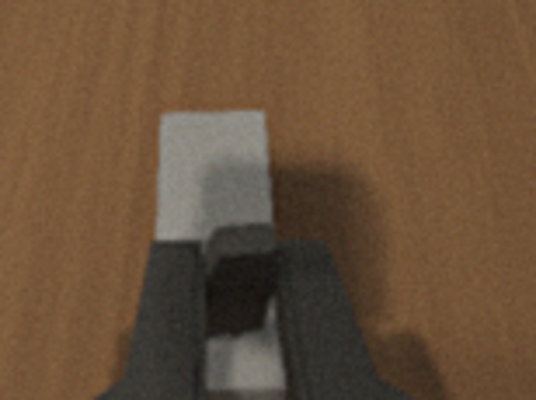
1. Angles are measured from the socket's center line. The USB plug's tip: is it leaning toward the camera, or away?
away
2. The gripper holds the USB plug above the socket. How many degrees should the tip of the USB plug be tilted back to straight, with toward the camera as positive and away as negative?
+5°
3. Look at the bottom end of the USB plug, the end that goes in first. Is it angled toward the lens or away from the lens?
away
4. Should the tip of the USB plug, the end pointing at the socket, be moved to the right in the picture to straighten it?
Yes
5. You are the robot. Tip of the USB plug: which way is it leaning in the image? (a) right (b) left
b
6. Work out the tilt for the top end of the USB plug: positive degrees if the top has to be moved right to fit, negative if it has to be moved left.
-3°
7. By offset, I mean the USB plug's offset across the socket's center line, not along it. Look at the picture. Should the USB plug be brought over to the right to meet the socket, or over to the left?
left
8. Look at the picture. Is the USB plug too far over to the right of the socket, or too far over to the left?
right
